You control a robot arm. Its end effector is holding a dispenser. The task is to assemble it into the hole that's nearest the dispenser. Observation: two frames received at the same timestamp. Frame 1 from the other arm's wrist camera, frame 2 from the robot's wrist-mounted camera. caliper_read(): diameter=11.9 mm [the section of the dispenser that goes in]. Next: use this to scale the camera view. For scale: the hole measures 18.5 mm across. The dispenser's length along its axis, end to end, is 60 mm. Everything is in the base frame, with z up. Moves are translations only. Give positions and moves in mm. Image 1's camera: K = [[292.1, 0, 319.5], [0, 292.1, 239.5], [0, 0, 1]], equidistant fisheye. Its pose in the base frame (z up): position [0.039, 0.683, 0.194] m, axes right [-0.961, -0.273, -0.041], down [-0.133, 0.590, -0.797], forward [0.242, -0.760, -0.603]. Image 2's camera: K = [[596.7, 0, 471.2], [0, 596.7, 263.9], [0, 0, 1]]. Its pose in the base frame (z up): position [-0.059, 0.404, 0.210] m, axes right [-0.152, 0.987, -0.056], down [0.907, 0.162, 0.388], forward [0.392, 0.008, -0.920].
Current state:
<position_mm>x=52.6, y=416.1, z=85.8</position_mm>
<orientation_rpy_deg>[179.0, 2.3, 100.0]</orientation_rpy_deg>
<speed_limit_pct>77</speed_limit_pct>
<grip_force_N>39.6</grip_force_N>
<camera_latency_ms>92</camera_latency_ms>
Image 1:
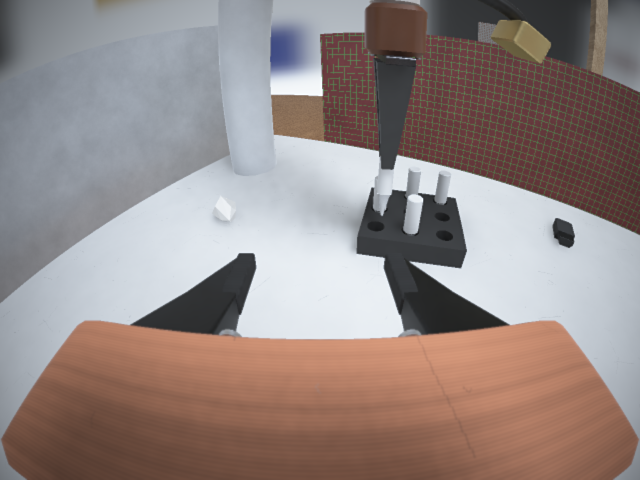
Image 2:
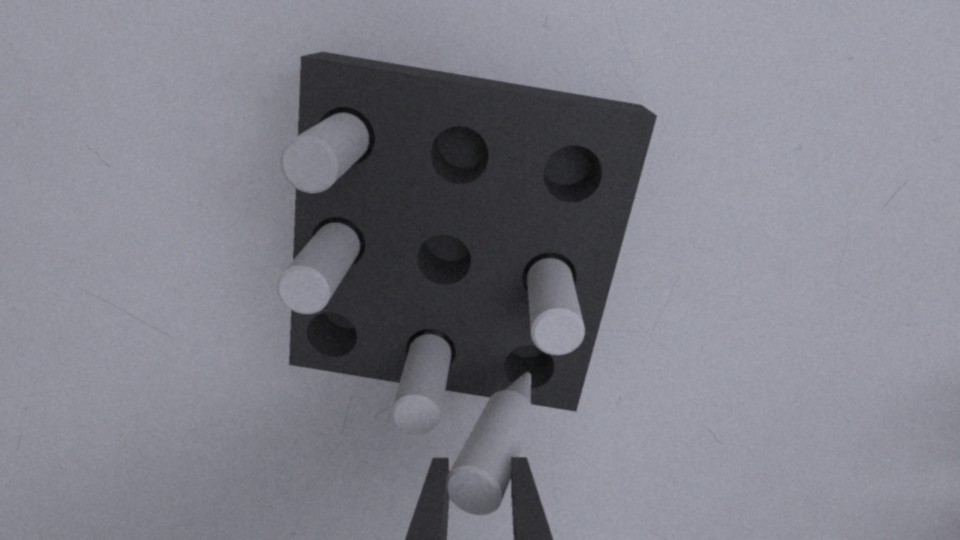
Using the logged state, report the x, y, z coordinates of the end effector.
x=52.6, y=416.1, z=85.8

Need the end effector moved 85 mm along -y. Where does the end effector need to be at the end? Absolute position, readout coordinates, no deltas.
x=52.6, y=331.1, z=85.8
